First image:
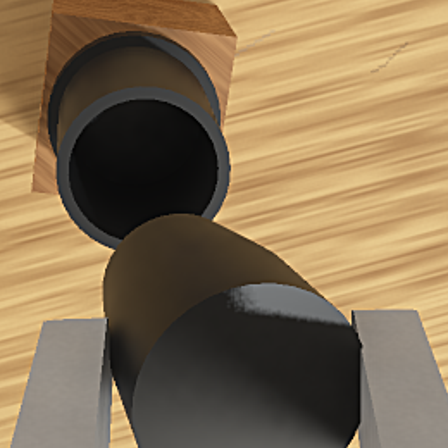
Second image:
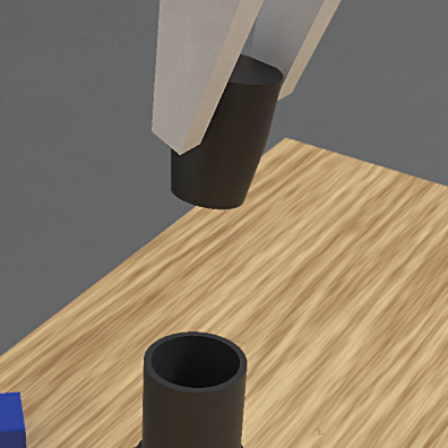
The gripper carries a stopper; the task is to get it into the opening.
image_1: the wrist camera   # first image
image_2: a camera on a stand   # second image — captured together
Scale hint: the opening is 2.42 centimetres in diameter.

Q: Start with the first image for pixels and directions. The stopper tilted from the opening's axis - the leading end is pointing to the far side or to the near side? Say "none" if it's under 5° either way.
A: none

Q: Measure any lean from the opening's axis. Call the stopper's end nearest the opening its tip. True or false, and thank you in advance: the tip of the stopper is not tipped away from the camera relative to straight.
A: True

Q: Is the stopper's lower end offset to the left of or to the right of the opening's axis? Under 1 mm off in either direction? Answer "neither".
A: Right

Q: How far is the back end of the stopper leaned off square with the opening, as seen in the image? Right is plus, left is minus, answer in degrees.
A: 10°
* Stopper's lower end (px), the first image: (175, 284)
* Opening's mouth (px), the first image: (143, 171)
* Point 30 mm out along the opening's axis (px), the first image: (154, 231)
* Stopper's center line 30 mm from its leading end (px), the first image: (245, 387)
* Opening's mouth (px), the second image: (195, 361)
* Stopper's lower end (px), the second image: (207, 194)
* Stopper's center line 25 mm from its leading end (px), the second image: (225, 98)
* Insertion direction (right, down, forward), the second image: [-0.07, 0.82, 0.57]
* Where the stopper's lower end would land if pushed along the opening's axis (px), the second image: (199, 359)
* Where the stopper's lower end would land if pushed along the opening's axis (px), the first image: (152, 171)

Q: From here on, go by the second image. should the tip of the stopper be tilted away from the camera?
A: yes

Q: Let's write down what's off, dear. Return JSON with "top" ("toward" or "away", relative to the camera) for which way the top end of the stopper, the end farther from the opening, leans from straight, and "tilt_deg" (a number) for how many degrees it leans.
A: {"top": "away", "tilt_deg": 7}

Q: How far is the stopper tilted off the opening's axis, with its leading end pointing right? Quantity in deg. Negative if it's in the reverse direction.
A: -7
